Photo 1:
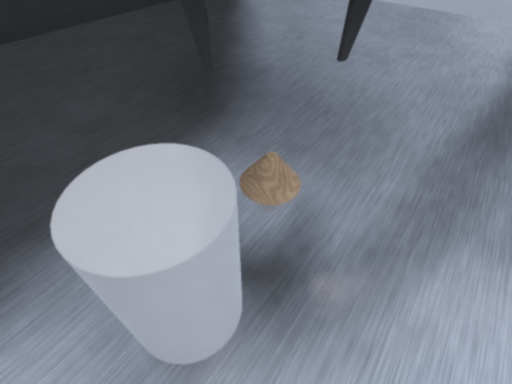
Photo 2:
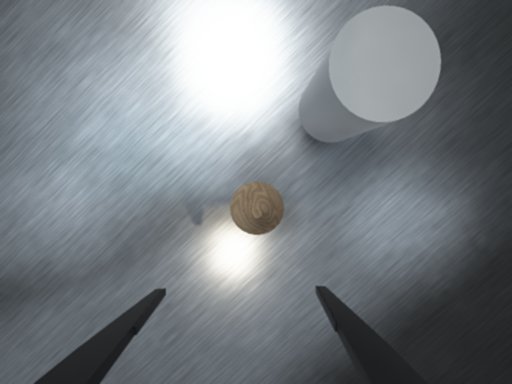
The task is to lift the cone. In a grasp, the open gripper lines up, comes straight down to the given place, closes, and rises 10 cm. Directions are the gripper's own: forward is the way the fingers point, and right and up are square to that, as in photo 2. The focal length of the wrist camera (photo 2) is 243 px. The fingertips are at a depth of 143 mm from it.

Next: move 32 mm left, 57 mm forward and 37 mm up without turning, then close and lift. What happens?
A finger hits the cone on the way in.

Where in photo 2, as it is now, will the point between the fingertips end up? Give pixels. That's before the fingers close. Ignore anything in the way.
(204, 212)

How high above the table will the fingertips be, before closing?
16 mm
